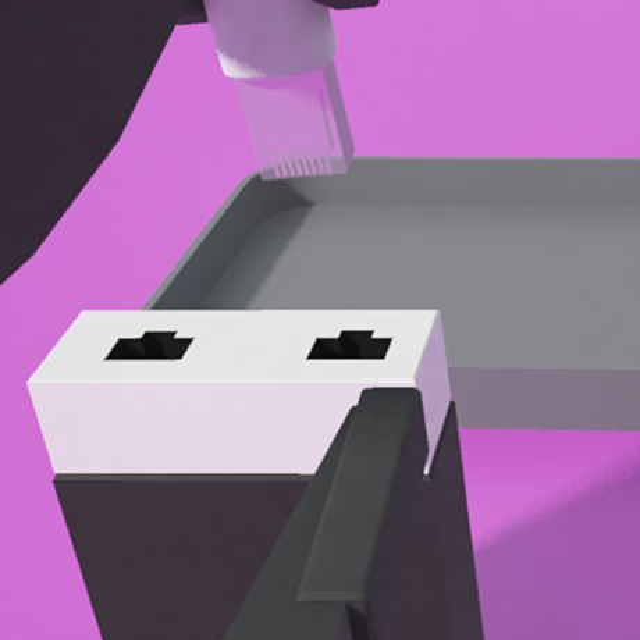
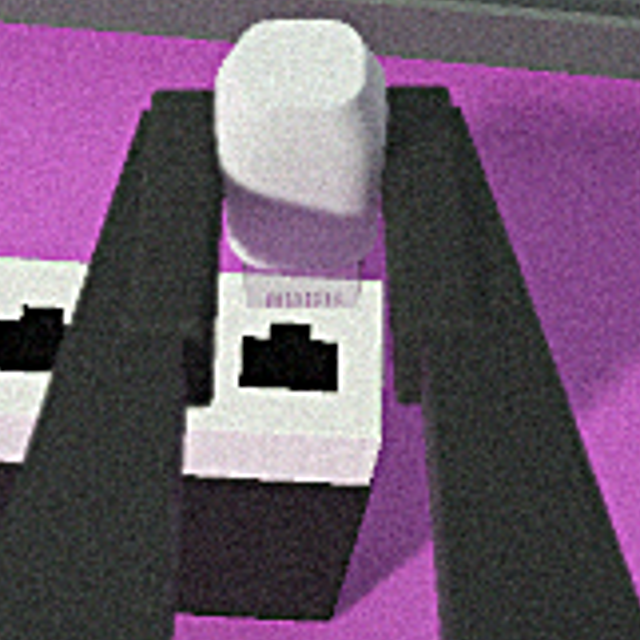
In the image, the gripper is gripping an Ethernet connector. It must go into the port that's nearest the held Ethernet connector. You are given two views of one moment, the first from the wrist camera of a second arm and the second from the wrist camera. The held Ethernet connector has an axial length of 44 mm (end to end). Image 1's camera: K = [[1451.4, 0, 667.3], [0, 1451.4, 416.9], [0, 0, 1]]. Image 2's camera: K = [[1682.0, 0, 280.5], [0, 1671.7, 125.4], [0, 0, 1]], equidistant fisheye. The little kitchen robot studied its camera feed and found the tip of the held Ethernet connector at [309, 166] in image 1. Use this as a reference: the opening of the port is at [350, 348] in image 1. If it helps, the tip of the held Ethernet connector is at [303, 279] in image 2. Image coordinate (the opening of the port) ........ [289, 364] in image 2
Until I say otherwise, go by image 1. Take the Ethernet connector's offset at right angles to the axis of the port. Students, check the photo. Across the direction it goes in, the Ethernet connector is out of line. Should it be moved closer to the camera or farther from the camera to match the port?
Farther
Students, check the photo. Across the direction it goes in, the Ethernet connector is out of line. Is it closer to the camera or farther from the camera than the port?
Closer
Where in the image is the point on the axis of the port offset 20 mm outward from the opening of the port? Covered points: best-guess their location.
[329, 227]
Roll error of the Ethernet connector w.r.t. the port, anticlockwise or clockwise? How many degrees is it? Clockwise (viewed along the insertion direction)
3° anticlockwise
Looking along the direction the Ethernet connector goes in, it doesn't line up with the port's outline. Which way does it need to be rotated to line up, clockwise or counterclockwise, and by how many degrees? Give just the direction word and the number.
clockwise 3
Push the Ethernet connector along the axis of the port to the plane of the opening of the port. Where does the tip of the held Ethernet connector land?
[343, 362]
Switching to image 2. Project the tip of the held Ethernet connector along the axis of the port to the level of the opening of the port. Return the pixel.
[286, 395]
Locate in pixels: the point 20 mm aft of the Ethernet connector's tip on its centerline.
[302, 194]
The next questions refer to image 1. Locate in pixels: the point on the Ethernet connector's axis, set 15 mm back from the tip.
[282, 61]
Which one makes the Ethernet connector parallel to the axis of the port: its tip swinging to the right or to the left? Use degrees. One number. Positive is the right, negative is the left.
-5
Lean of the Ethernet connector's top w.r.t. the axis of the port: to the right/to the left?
Left
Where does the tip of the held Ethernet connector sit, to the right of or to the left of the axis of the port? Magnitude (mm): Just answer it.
1 mm left
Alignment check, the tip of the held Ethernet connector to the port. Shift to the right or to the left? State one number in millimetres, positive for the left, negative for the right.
-1
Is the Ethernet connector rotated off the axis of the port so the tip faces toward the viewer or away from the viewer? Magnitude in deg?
2° away
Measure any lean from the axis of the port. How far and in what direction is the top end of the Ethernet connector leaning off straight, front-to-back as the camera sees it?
2° toward the camera
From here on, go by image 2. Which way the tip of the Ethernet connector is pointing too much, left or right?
It points too much to the right.
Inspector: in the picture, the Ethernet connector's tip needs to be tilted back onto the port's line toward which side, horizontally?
Left
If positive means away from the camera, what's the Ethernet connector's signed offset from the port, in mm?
-4 mm
